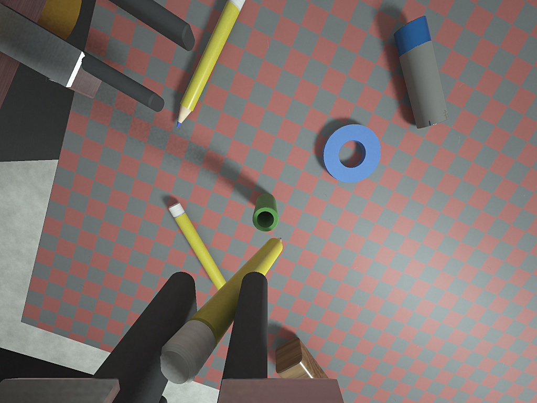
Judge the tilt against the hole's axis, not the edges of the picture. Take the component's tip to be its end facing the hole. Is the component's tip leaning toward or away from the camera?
It's leaning away from the camera.
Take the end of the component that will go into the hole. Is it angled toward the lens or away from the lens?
Away from the lens
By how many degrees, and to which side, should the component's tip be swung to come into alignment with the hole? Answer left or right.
16.0 degrees, left
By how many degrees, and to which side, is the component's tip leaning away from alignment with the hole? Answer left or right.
16.0 degrees, right
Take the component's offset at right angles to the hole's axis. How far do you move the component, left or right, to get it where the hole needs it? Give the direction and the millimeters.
8.6 mm left
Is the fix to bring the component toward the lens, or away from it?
Toward the lens, 12.5 mm.
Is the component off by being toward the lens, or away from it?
Away from the lens, 12.5 mm.
